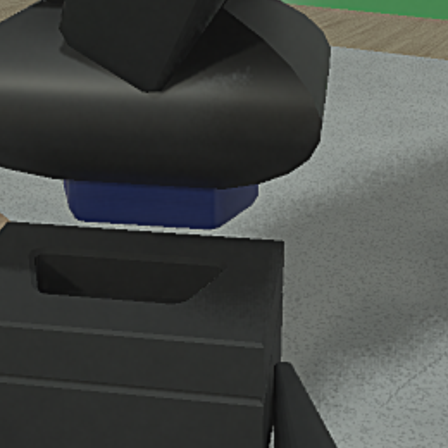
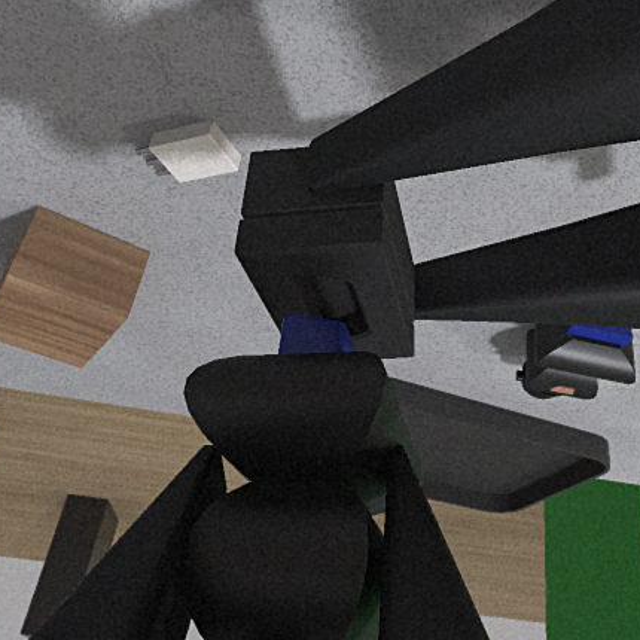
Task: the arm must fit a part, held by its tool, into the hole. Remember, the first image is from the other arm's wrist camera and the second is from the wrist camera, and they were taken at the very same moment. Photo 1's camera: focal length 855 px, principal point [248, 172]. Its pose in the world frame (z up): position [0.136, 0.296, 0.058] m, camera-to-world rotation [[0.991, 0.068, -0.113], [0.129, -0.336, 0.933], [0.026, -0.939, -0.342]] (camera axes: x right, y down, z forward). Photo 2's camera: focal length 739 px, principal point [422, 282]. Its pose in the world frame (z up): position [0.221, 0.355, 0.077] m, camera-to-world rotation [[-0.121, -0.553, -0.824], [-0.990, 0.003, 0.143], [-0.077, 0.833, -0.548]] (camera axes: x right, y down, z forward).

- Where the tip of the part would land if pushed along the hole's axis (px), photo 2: [333, 297]
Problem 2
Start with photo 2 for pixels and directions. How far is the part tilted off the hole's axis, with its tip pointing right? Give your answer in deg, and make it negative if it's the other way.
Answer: 2
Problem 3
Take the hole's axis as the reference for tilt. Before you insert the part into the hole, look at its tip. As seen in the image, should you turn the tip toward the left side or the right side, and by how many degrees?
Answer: The left side, 2 degrees
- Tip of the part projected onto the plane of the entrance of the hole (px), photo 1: [156, 281]
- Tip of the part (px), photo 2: [329, 347]
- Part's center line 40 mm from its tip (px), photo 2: [300, 599]
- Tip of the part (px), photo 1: [153, 209]
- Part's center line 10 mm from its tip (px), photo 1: [150, 131]
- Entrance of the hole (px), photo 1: [119, 274]
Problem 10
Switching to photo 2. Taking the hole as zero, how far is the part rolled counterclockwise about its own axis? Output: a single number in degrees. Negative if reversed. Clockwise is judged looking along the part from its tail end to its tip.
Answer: 0
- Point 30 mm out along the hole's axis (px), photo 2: [322, 472]
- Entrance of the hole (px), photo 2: [334, 312]
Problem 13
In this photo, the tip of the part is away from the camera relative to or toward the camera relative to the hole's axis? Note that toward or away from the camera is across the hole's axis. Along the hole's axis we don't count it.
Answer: Toward
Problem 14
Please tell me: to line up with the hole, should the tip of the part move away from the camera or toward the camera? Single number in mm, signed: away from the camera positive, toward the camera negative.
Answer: 5.1
